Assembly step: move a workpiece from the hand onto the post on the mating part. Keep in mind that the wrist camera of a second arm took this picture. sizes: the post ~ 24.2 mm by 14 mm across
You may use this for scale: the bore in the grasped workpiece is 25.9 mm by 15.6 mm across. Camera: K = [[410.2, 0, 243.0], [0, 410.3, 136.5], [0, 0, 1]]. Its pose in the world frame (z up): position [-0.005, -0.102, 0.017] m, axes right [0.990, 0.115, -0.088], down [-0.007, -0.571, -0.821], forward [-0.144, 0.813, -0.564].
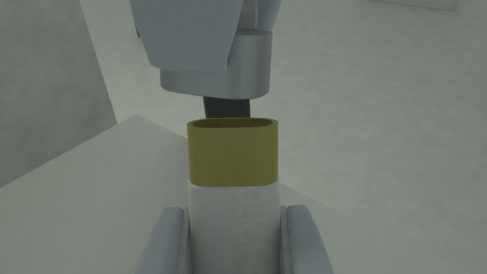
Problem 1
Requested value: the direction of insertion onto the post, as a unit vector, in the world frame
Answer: [-0.02, -0.37, -0.93]

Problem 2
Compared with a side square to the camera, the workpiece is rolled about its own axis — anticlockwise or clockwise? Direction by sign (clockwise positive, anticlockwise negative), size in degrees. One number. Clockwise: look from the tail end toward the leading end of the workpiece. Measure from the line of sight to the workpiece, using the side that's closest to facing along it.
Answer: 24

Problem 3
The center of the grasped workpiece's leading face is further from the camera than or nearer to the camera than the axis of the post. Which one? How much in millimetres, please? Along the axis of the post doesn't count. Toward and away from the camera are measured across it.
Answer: further, 2.0 mm

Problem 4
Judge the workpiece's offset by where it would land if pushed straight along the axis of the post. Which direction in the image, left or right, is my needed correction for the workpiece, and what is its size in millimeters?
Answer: Right, 4.5 mm

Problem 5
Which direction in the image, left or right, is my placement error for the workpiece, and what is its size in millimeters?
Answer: Left, 4.5 mm

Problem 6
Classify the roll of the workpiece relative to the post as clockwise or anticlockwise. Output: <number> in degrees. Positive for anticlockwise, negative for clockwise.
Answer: -20

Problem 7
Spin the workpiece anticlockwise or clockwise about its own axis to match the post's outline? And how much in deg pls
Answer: anticlockwise, 20°

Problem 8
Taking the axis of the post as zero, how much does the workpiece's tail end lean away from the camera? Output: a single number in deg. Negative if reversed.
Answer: -7

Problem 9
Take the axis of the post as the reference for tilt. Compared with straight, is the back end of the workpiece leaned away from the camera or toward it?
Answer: Toward the camera

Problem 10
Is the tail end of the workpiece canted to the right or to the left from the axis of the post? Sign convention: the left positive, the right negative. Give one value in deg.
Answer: -3

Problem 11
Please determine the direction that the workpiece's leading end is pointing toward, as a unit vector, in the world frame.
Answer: [-0.09, -0.26, -0.96]

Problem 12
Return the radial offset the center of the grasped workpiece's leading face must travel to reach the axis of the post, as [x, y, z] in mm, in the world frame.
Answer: [4.8, -1.0, 0.3]
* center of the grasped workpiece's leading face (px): (214, 88)
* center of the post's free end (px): (232, 122)
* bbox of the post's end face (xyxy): [186, 117, 278, 128]
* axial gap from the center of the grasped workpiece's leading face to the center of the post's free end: 9.0 mm
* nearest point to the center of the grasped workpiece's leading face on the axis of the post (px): (231, 88)
